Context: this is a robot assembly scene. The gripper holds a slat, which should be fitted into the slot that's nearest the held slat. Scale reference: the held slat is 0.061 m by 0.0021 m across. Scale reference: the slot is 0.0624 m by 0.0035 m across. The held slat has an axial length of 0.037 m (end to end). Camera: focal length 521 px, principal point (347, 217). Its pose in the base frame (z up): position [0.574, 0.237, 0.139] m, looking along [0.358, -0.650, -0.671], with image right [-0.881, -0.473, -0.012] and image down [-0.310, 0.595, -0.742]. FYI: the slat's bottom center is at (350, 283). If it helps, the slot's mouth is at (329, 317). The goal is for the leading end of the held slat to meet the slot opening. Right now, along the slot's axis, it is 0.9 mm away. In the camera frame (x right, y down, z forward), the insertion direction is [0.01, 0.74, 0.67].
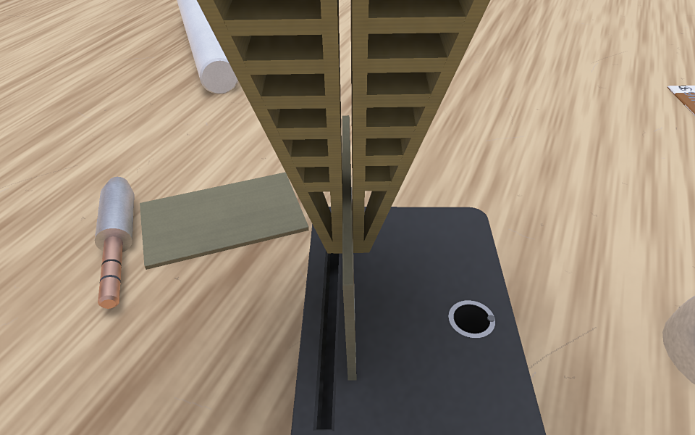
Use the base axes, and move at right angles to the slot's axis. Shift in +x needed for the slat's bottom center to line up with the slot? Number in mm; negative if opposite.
0
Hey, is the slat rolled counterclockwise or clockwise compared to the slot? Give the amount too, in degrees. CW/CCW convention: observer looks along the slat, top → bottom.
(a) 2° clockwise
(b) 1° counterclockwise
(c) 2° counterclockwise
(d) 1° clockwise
c
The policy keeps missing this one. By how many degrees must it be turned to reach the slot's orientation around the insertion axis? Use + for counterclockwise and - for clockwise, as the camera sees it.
-2°
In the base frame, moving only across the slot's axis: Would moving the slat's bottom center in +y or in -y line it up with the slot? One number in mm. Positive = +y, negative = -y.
13
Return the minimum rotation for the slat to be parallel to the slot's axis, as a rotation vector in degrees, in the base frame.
[2, 0, 0]
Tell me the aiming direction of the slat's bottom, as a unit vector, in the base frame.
[0.00, -0.03, -1.00]
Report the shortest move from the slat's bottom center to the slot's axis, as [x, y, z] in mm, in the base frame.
[-0.3, 12.6, 0.0]
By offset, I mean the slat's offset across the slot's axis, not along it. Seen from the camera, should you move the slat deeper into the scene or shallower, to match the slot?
Shallower
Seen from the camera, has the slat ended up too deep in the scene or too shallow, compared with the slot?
Too deep
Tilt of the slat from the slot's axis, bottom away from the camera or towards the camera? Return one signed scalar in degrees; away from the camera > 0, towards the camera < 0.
1
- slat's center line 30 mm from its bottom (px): (347, 206)
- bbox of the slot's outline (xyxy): [316, 237, 339, 428]
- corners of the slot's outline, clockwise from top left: (328, 237), (339, 237), (331, 428), (316, 428)
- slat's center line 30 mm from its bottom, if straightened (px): (349, 204)
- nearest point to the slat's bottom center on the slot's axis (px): (329, 315)
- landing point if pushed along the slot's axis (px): (350, 285)
